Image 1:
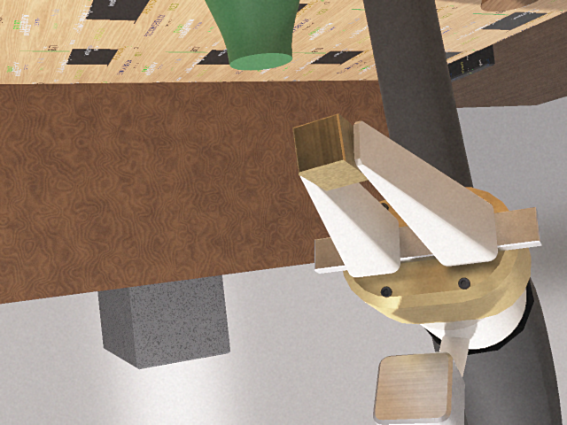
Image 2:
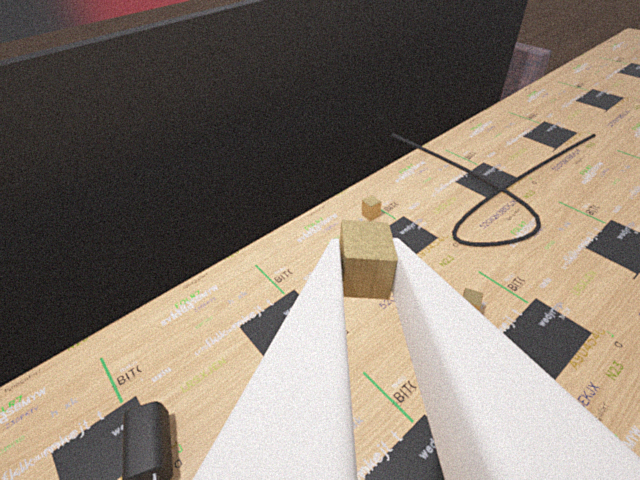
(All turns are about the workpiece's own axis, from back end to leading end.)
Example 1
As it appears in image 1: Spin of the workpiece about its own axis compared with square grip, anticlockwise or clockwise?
Anticlockwise
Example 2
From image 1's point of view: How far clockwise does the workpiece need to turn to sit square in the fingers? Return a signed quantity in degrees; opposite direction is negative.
+5
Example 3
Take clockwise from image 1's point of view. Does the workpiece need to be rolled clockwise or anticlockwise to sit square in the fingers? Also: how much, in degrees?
Clockwise, 5°
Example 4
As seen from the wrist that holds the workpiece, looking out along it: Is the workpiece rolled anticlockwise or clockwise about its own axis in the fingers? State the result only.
Clockwise
